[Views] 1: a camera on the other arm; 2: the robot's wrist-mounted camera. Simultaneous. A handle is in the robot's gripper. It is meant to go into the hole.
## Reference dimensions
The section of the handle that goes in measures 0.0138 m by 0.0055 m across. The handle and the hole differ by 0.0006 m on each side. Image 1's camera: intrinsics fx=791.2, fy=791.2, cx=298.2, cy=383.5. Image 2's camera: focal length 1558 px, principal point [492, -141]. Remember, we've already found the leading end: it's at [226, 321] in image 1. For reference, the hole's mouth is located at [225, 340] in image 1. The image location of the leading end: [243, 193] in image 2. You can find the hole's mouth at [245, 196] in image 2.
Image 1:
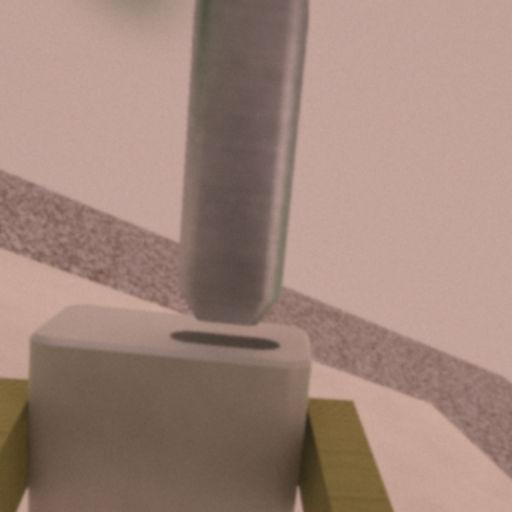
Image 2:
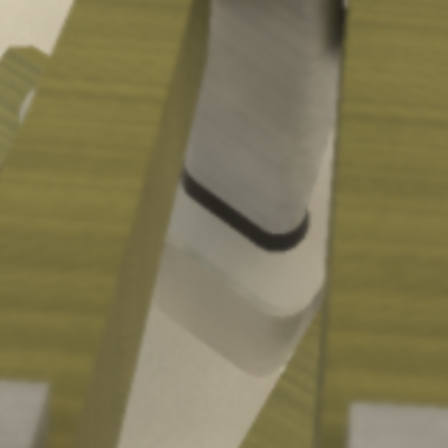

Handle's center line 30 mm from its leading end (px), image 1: [246, 83]
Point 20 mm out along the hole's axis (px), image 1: [238, 189]
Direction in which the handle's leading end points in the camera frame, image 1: [-0.11, 0.95, 0.29]
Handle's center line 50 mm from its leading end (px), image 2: [275, 6]
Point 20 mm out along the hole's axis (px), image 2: [256, 137]
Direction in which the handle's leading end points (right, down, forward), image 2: [-0.19, 0.46, 0.87]
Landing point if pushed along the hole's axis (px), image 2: [242, 200]
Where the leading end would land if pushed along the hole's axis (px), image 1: [225, 341]

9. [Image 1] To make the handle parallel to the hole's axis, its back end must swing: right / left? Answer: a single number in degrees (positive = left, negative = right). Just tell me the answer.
0
